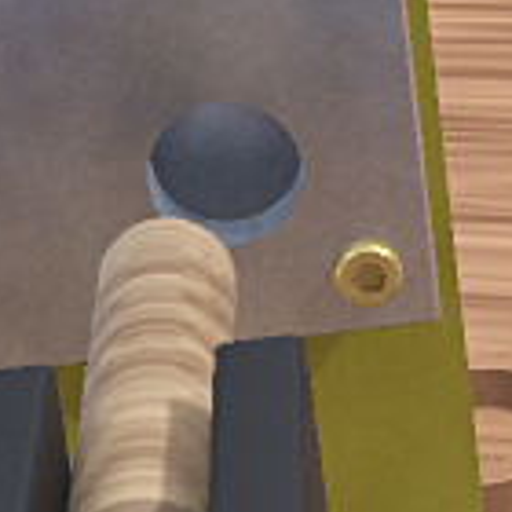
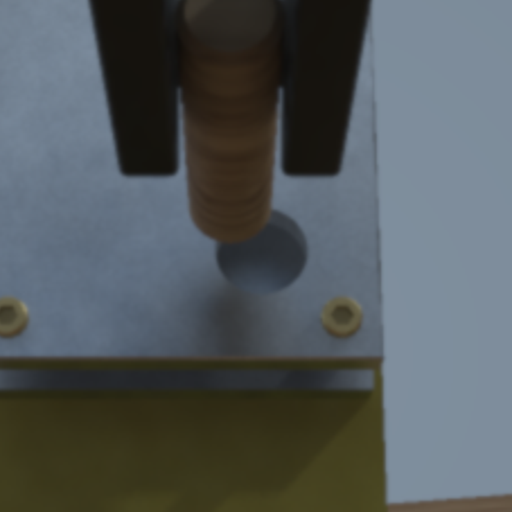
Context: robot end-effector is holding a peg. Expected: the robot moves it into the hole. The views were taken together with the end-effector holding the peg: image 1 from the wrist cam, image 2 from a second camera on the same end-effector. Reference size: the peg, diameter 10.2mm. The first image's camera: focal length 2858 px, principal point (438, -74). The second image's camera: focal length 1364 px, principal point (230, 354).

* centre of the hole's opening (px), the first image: (225, 175)
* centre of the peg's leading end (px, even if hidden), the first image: (167, 275)
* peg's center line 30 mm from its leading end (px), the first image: (152, 466)
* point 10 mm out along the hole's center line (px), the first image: (223, 224)
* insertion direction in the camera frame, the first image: [-0.06, -0.30, 0.95]
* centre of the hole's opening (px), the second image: (261, 250)
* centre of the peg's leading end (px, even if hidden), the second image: (230, 207)
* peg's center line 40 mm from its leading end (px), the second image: (230, 37)
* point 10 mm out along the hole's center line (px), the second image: (263, 221)
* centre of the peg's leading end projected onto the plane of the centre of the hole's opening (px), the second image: (230, 256)
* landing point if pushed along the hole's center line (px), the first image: (174, 191)
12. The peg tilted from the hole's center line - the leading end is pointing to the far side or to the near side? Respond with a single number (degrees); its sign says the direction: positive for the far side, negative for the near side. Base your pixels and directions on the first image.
0
